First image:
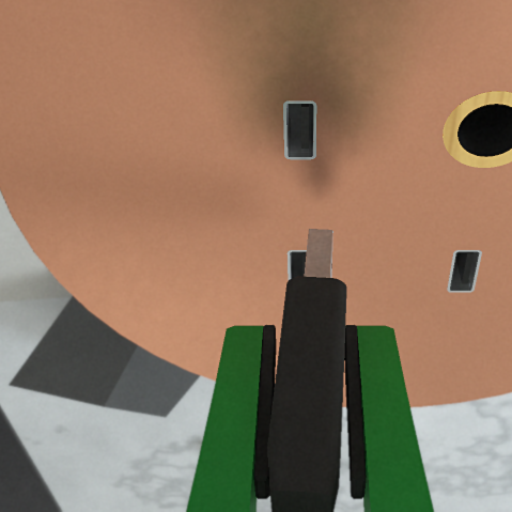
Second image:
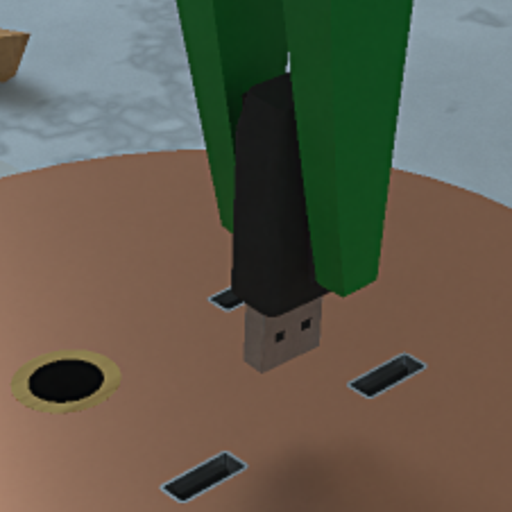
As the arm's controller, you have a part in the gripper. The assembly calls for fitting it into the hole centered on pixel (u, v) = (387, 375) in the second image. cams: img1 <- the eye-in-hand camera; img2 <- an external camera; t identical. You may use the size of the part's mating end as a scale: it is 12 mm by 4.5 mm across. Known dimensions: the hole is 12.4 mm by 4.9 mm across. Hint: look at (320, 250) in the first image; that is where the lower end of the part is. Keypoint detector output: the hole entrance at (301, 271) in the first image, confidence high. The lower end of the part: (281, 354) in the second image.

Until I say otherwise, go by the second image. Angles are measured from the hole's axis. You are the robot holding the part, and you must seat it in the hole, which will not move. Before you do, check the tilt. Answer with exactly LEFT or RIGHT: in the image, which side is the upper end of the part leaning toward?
RIGHT
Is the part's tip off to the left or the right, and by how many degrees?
The left, 4°
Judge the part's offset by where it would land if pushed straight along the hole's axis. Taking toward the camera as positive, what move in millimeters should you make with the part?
-9.6 mm
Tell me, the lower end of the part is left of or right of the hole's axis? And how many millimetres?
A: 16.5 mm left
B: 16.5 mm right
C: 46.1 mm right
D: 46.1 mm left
A
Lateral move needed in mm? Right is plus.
16.5 mm
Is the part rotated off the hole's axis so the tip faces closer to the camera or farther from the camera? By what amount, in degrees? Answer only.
farther, 1°
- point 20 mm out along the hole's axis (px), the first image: (300, 350)
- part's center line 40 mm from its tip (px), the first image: (304, 463)
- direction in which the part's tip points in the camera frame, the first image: [0.07, -0.63, 0.77]
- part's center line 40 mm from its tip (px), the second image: (293, 128)
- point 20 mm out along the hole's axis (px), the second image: (386, 270)
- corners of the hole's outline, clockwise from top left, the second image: (348, 384), (404, 354), (425, 366), (369, 397)
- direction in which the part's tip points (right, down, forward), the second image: [-0.07, 0.82, 0.57]
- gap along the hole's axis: 11.3 mm
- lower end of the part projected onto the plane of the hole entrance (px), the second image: (284, 413)
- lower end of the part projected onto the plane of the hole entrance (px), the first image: (320, 208)
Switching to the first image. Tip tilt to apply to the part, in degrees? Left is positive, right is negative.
+4°
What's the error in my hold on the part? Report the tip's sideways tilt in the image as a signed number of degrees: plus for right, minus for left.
4°
